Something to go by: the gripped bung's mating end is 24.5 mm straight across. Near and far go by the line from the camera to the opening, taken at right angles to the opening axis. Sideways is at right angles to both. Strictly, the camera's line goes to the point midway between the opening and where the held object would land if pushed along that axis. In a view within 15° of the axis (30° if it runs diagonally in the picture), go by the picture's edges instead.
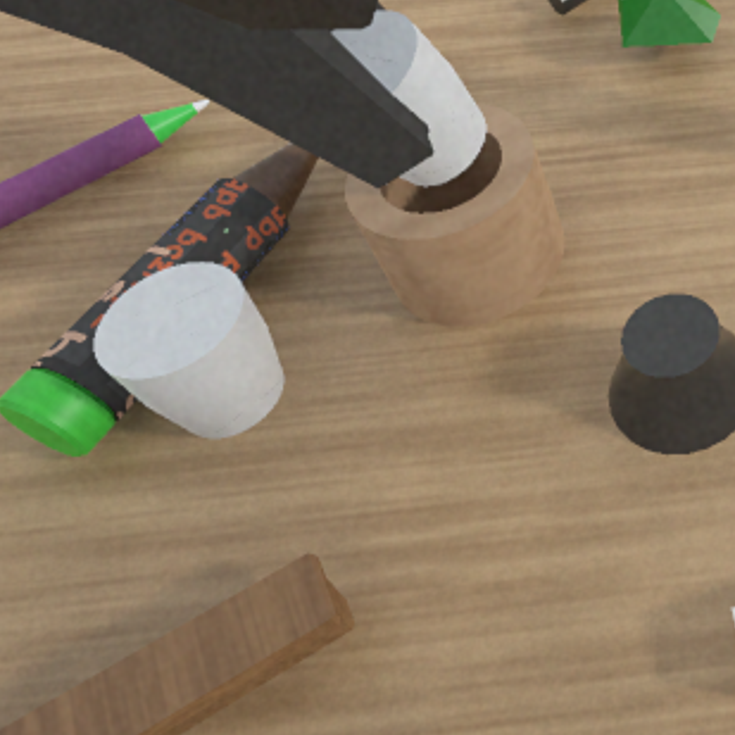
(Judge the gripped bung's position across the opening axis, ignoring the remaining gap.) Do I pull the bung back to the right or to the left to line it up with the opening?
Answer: left
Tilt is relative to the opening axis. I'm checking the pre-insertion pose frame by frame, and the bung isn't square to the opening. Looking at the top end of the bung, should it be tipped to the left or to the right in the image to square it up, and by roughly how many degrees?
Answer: To the right, about 19°
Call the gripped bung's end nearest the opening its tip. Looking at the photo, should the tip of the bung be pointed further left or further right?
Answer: It should be pointed further left.
